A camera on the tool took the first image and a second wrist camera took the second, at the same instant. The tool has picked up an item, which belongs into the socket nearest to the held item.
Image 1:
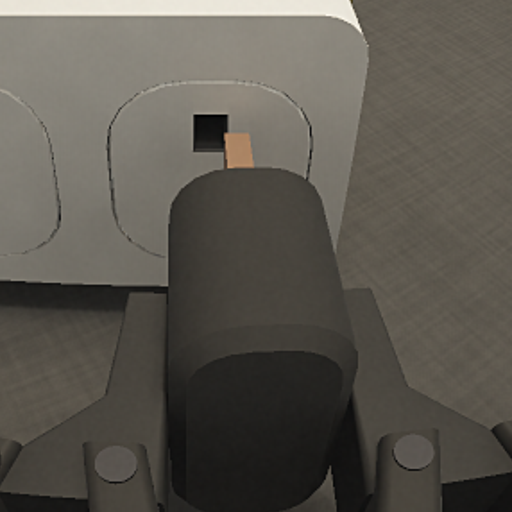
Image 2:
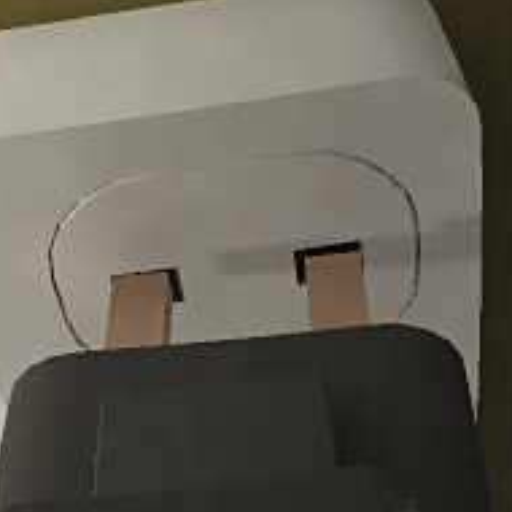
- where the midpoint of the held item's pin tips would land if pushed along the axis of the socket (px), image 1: [232, 181]
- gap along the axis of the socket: 4 mm

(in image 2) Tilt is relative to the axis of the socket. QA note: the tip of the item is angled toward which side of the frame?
Right

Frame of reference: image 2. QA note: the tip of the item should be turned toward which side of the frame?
Left
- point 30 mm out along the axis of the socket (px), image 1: [213, 315]
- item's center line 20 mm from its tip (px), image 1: [241, 280]

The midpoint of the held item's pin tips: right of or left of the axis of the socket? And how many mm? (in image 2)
0 mm
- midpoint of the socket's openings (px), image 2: [238, 276]
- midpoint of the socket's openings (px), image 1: [209, 181]
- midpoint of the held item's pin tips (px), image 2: [237, 274]
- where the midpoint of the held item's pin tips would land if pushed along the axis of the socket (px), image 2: [235, 251]

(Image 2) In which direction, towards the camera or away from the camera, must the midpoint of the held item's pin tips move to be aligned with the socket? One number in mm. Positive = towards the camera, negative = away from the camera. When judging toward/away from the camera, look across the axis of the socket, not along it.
-4

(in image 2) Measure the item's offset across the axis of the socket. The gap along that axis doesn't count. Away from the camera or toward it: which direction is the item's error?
Toward the camera.
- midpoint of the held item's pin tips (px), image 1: [233, 197]

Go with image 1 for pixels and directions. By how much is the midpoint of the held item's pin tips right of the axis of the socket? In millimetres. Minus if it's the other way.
+4
